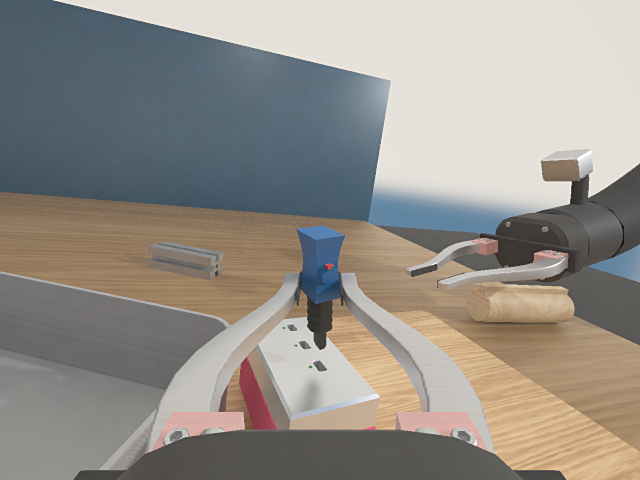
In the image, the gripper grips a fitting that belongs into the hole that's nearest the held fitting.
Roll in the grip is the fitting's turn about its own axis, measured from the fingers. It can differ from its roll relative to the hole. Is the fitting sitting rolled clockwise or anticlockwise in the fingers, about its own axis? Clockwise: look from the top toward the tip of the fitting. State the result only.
Anticlockwise
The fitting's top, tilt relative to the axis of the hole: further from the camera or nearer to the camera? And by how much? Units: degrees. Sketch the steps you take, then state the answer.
If it were straight, the fitting would be seen about 59° from end-on
It's seen about 55° from end-on
Its top leans 59 - 55 = 4° nearer to the camera, so its tip points further from the camera
Answer: Nearer, 4 deg
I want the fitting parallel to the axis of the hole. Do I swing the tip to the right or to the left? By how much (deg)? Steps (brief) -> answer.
Tip at (319, 346)
50 mm back along its center line: (319, 261)
If it were straight, that would be at (331, 260)
The difference has a component of 11.6 px to the left
At about 1.94 px/mm, that's 11.6 / 1.94 = 6.0 mm
Its top leans asin(6.0 / 50) = 7° that way, so its tip points to the right
Answer: Left, 7 deg
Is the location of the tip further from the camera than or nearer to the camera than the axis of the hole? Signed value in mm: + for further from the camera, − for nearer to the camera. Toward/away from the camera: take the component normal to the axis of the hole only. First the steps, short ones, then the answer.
Tip at (319, 346), hole at (319, 365)
Gap along the axis ≈ 11.5 mm
Pushed straight in, it lands at (317, 364)
Its miss has a component of 0.4 px further from the camera
Scale that way ≈ 1.07 px/mm
Offset = 0.4 / 1.07 = 0.4 mm
Answer: 0.4
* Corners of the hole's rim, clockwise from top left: (312, 361), (320, 360), (327, 369), (319, 371)
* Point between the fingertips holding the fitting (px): (319, 276)
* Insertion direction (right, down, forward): [-0.13, 0.97, 0.22]
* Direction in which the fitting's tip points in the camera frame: [0.00, 0.96, 0.28]
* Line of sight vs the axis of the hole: 56 deg
